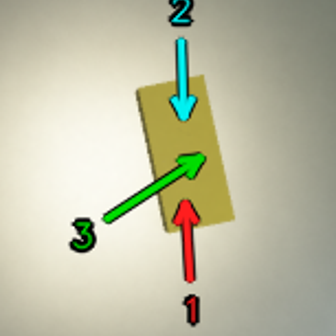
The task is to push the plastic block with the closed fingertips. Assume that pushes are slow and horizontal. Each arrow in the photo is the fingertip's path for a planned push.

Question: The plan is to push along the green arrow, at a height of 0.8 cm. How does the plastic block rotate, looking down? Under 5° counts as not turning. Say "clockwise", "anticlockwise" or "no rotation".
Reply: anticlockwise

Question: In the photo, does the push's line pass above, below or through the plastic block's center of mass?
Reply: Below it

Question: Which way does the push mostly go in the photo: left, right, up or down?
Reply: right

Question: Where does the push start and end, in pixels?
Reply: From (107, 218) to (200, 158)
